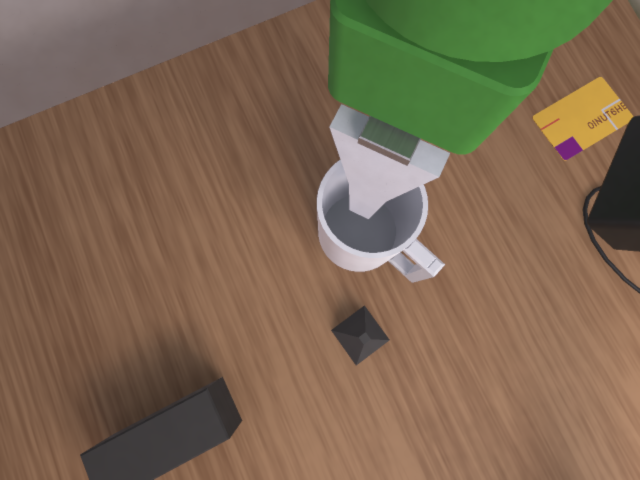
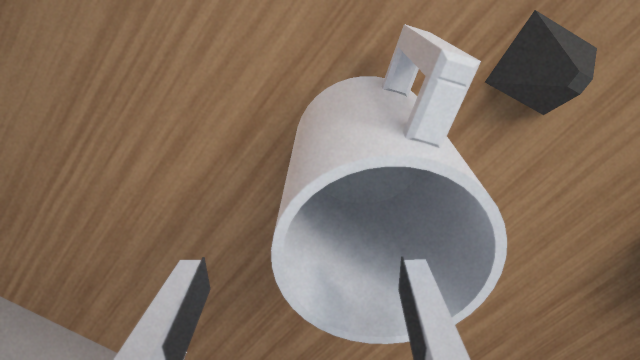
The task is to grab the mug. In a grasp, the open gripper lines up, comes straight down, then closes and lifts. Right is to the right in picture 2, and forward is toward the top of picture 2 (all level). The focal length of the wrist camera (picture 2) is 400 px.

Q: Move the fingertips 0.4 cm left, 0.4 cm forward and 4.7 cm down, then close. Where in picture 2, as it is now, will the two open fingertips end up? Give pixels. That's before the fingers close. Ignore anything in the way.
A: (227, 195) and (375, 194)

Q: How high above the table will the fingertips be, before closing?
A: 5.3 cm

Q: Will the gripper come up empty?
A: No

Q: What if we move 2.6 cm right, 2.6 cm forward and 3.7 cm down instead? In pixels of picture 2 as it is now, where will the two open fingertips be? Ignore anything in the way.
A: (290, 157) and (458, 156)

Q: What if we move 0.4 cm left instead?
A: (195, 273) and (387, 273)

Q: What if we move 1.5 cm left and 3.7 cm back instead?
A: (181, 349) and (350, 350)
